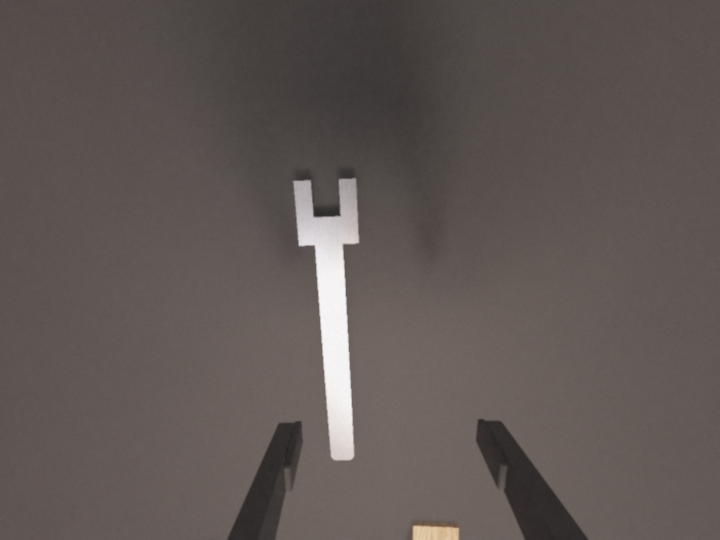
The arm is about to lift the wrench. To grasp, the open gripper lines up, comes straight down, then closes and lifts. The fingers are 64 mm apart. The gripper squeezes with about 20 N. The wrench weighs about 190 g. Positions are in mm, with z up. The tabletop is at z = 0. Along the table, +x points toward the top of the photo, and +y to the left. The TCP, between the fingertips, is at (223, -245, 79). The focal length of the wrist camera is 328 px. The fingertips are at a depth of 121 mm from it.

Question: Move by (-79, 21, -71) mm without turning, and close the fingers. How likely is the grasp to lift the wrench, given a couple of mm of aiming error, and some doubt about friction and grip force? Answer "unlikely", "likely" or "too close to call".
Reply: too close to call

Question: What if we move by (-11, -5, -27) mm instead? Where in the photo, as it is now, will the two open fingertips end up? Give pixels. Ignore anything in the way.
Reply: (325, 409) and (465, 407)

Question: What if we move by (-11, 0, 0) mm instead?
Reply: (303, 455) and (473, 454)
